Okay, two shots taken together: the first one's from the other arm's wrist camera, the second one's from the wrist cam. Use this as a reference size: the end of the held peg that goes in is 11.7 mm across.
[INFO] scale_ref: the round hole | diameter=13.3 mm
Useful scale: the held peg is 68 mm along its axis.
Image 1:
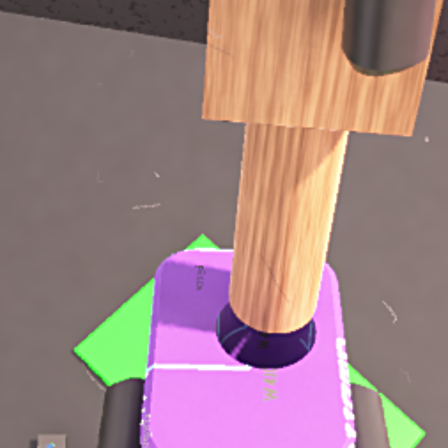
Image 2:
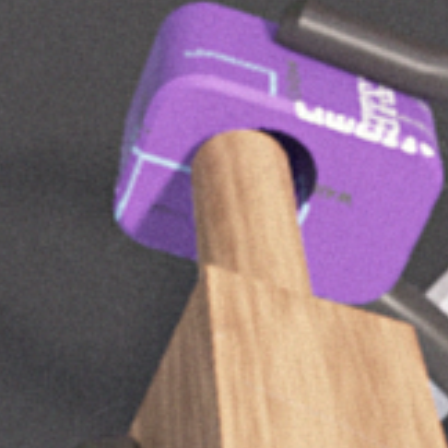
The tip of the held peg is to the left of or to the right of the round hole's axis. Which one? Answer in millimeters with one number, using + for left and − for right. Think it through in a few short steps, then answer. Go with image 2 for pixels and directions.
Tip at x=239, y=172, round hole at x=262, y=175
Gap along the axis ≈ 2.4 mm
Pushed straight in, it lands at x=239, y=161
Its miss has a component of 23.3 px left
Scale that way ≈ 8.3 px/mm
Offset = 23.3 / 8.3 = 2.8 mm
=> 2.8
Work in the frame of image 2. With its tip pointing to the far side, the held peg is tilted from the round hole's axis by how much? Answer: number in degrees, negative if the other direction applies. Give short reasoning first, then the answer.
If it were straight, the held peg would be seen about 32° from end-on
It's seen about 31° from end-on
Its back end leans 32 - 31 = 1° to the near side, so its tip points to the far side
=> 1
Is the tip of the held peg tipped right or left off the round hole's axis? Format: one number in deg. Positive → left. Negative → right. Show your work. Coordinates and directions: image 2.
Tip at x=239, y=172
30 mm back along its center line: x=260, y=325
If it were straight, that would be at x=237, y=329
The difference has a component of 23.2 px right
At about 9.8 px/mm, that's 23.2 / 9.8 = 2.4 mm
Its back end leans asin(2.4 / 30) = 5° that way, so its tip points left
=> 5
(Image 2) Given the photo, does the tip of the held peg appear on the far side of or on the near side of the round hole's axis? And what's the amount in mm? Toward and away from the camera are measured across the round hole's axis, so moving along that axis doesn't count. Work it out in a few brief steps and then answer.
Image 2: tip at x=239, y=172, round hole at x=262, y=175
Image 1: tip at x=272, y=297, round hole at x=265, y=329
Let g be the gap along the axis, d the offset away from image 2's camera, and s the offset to the right in image 2
s ≈ -2.8 mm
In image 2 it looks -0.4 mm out along the axis: 0.53 g + 0.85 d + 0.01 s = -0.4
In image 1 it looks 4.1 mm out along the axis: 0.67 g - 0.3 d - 0.68 s = 4.1
Solving: g = 2.4 mm, d = -1.9 mm
=> 1.9 mm to the near side
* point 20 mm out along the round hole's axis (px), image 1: x=273, y=214
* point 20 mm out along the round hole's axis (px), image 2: x=264, y=273
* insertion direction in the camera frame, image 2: [0.04, -0.43, 0.90]
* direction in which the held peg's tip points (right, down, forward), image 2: [-0.04, -0.41, 0.91]
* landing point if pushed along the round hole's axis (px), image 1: x=271, y=310
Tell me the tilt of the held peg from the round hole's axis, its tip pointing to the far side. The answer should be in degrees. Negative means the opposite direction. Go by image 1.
4
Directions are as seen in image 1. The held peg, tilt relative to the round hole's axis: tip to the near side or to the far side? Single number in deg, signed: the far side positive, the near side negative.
4
